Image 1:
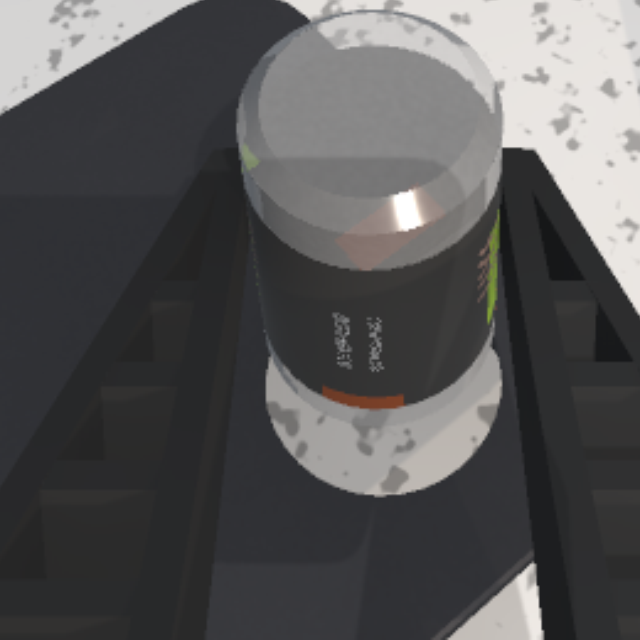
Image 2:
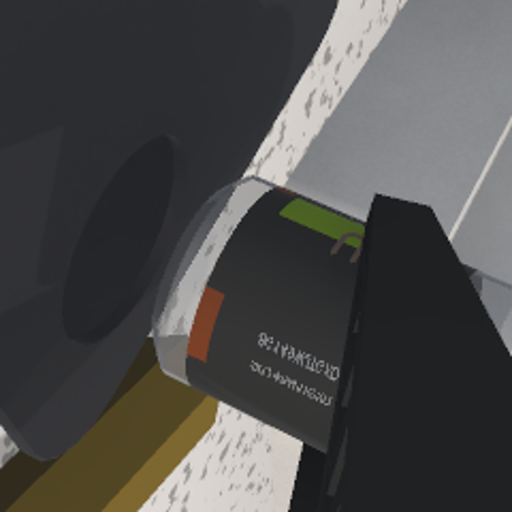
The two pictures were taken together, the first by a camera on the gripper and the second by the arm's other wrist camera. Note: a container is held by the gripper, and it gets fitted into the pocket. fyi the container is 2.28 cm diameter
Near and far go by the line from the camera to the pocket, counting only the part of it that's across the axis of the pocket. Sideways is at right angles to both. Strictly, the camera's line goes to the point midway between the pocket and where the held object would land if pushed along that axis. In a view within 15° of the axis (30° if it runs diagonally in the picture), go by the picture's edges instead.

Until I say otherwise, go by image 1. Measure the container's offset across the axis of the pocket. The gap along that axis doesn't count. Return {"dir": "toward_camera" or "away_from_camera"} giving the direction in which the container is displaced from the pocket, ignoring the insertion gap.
{"dir": "away_from_camera"}
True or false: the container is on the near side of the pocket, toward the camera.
False
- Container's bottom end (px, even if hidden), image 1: (379, 321)
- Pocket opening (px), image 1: (382, 372)
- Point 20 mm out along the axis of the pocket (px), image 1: (376, 266)
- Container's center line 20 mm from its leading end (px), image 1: (374, 207)
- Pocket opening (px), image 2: (128, 239)
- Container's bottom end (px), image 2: (199, 266)
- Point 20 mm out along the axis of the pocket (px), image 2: (286, 310)
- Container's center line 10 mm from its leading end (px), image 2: (279, 303)
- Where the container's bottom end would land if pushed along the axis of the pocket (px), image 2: (132, 236)
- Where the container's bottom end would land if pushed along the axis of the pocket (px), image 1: (382, 365)
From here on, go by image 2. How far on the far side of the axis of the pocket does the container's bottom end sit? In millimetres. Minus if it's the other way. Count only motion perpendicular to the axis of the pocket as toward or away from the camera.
0.6
